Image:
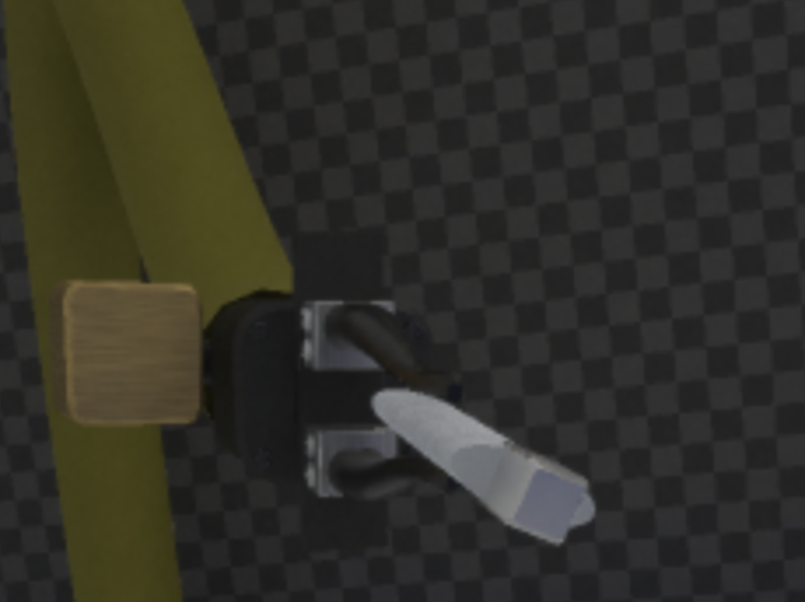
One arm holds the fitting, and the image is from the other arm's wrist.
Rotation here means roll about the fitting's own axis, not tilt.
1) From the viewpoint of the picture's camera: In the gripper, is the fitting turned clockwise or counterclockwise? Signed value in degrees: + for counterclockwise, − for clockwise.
-24
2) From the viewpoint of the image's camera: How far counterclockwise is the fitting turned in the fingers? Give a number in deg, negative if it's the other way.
-24
